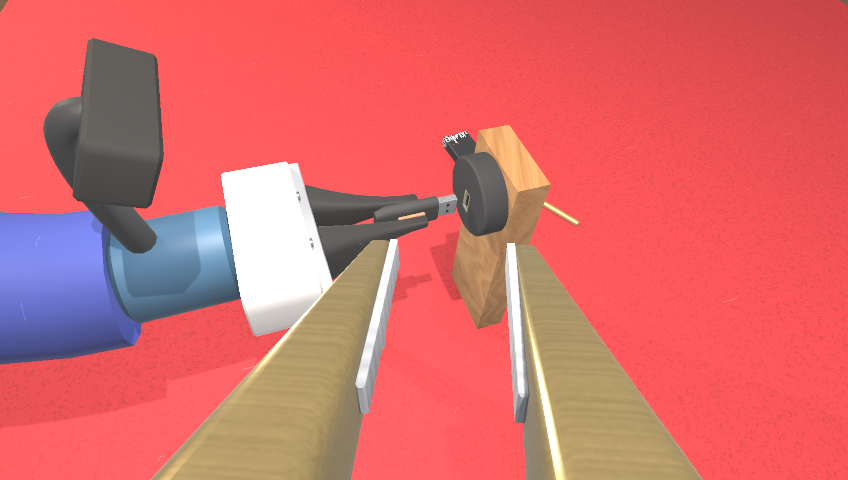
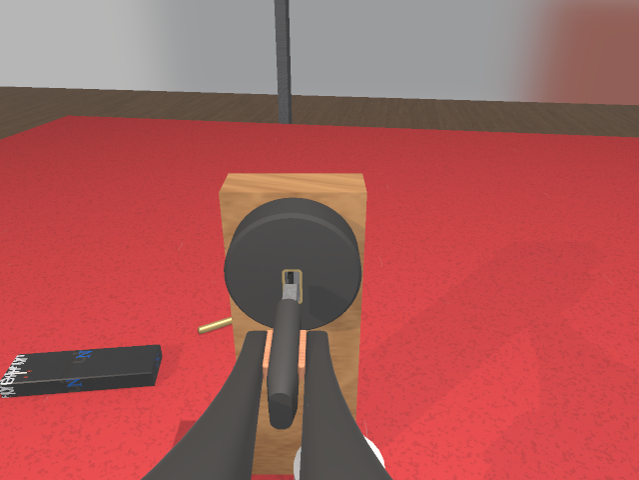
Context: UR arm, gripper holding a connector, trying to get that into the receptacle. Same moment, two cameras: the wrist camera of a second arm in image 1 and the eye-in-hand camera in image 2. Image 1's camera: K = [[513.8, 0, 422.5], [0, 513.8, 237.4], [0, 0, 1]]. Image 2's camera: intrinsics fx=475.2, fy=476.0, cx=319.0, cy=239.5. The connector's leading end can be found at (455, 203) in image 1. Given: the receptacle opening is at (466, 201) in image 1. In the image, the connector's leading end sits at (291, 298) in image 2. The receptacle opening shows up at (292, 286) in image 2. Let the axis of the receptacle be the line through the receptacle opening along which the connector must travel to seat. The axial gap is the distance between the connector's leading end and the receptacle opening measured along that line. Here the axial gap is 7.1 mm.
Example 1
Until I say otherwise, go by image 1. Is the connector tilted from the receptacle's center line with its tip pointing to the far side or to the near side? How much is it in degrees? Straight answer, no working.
0.0°
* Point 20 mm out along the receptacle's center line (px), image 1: (434, 208)
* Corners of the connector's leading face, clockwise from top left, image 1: (454, 193), (457, 199), (455, 212), (452, 207)
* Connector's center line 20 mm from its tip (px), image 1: (423, 210)
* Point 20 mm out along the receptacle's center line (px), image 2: (289, 321)
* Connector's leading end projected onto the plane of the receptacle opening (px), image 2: (292, 287)
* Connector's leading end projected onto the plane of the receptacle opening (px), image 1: (466, 200)
